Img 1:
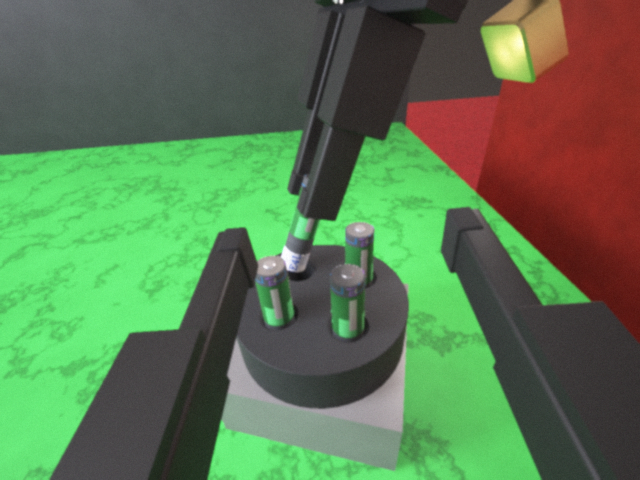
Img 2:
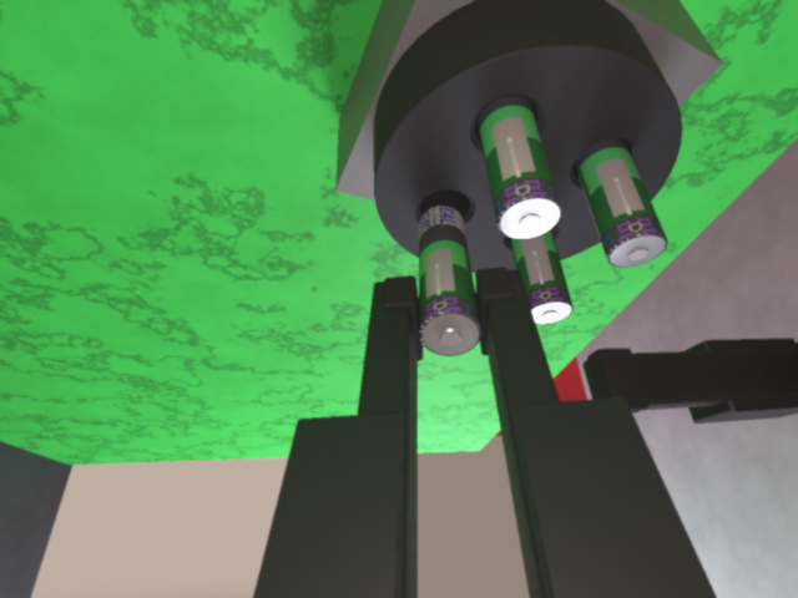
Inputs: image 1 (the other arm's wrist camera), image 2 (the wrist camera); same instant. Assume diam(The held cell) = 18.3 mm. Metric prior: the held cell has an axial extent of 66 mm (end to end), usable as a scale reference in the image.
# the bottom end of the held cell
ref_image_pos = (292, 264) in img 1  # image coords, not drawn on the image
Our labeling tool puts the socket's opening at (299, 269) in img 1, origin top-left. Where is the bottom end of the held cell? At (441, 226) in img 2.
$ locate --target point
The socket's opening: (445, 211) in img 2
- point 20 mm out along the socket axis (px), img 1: (296, 247)
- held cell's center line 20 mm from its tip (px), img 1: (300, 240)
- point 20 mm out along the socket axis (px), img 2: (450, 251)
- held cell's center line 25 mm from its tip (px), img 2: (444, 259)
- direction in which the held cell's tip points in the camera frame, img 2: [0.01, -0.63, 0.78]
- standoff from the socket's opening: 4 mm
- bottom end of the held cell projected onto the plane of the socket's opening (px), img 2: (440, 218)
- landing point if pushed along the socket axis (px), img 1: (293, 269)

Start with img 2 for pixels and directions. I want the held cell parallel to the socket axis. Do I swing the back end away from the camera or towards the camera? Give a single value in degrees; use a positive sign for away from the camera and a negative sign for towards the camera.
21

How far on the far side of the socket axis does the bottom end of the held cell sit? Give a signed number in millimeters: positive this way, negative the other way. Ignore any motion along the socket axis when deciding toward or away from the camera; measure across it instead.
4

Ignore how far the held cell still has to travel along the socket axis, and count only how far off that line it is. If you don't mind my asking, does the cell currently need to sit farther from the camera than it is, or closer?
closer

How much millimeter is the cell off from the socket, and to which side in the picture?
2 mm to the left

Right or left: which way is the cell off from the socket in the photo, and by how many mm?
Left, 2 mm
